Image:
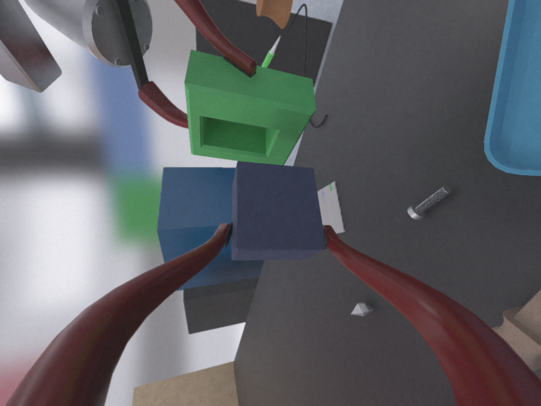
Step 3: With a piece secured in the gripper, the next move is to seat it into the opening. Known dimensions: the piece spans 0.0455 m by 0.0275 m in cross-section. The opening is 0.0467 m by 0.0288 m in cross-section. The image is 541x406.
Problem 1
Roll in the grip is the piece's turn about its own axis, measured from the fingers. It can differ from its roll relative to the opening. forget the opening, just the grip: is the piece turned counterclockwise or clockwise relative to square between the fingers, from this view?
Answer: clockwise
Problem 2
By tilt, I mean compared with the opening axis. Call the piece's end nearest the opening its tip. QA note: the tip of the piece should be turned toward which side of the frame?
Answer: Right
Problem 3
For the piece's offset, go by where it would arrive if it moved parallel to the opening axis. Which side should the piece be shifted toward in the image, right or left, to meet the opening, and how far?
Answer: Left, 22.2 mm
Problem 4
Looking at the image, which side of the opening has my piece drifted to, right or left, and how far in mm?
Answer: Right, 22.2 mm
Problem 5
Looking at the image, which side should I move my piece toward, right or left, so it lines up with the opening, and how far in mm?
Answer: Left, 22.2 mm
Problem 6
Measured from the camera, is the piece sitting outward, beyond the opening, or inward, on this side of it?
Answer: Inward
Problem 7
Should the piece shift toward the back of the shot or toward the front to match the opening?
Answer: Toward the back
